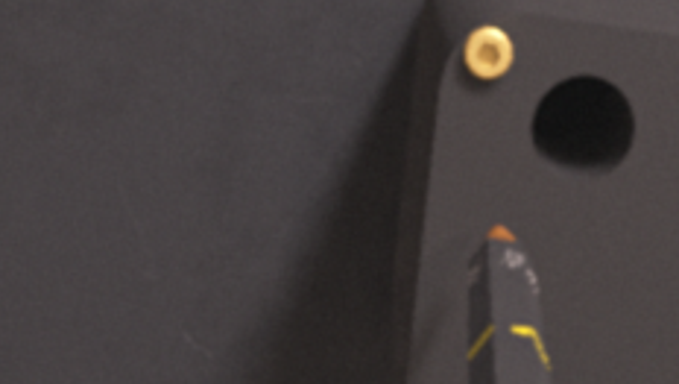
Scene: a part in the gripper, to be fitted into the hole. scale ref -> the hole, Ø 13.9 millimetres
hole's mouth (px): (583, 129)
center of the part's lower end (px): (497, 225)
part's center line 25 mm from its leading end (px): (502, 286)
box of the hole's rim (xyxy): [531, 75, 634, 181]
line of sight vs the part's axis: 16°
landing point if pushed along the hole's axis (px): (492, 208)
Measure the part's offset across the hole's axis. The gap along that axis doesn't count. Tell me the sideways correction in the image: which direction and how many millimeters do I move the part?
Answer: Right, 12.4 mm
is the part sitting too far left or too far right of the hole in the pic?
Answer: too far left
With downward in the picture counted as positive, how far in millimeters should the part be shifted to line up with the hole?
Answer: -10.1 mm
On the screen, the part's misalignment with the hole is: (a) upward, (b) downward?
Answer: (b) downward
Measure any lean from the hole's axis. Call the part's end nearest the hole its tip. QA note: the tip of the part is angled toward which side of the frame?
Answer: Right
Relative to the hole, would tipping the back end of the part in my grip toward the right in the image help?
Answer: Yes
